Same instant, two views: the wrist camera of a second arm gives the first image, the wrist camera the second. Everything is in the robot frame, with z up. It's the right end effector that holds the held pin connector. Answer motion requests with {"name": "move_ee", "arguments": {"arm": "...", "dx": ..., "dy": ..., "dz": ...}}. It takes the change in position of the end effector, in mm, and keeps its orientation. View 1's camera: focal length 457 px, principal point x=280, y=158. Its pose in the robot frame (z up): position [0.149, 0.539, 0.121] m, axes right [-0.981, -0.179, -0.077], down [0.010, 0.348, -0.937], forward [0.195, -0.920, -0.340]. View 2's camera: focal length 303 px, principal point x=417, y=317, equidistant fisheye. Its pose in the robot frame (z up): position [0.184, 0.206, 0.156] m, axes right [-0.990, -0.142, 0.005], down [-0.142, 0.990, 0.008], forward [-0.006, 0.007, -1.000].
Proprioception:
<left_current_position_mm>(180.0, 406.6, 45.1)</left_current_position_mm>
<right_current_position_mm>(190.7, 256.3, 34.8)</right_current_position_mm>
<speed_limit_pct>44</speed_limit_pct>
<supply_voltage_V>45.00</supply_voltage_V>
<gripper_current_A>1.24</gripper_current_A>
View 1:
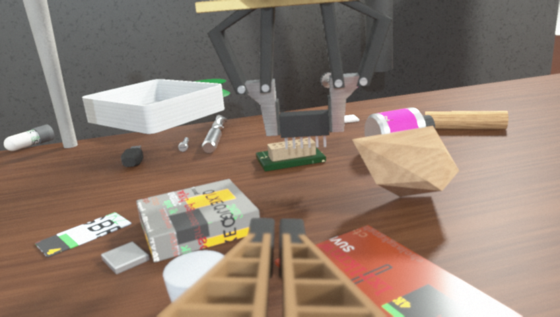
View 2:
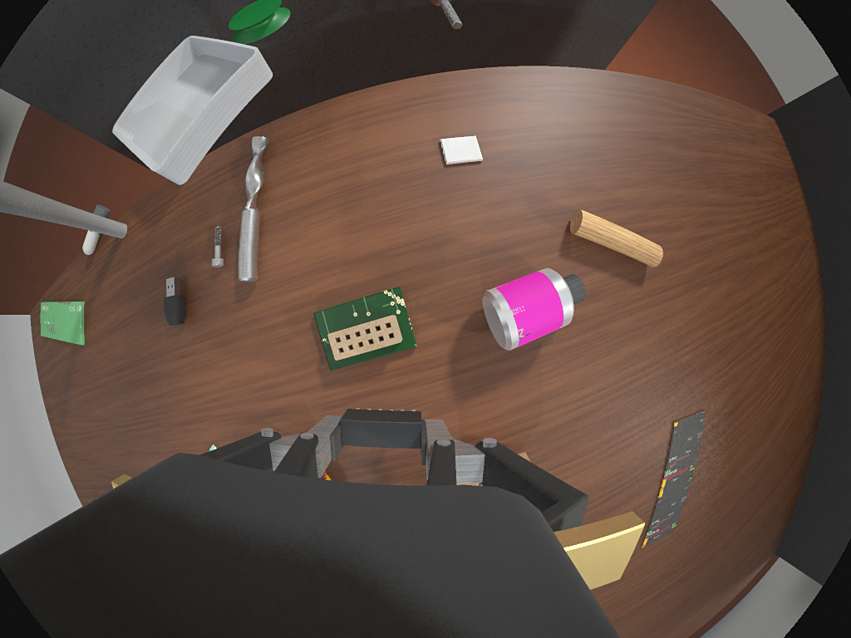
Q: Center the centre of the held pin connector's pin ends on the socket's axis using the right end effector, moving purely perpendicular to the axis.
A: {"name": "move_ee", "arguments": {"arm": "right", "dx": 15.7, "dy": -33.2, "dz": 0.0}}
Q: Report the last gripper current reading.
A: 1.24 A
